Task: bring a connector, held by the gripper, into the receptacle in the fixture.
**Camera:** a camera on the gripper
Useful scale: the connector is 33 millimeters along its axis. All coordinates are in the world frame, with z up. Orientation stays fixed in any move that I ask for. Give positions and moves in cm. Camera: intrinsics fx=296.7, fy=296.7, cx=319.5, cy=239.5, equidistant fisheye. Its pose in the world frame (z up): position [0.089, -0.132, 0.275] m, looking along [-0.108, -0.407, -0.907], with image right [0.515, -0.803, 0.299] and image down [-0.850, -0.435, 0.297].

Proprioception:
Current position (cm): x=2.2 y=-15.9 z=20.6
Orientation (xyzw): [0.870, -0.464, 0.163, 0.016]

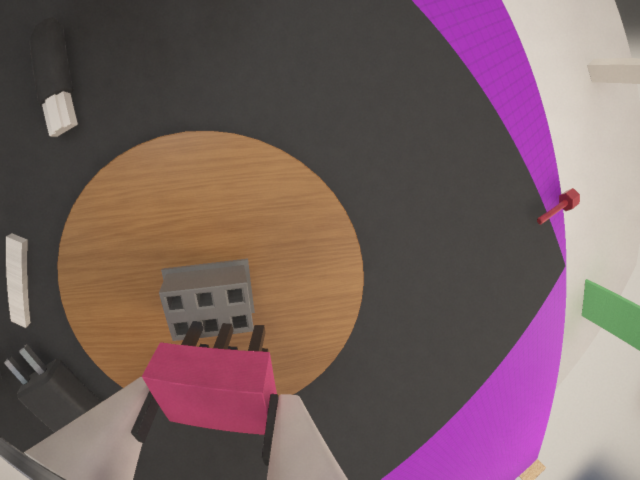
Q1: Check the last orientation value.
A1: [0.870, -0.464, 0.163, 0.016]
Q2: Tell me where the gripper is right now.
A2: x=2.2 y=-15.9 z=20.6
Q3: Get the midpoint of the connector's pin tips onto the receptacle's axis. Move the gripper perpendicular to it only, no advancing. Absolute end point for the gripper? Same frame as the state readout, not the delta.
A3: x=2.4 y=-14.8 z=20.6
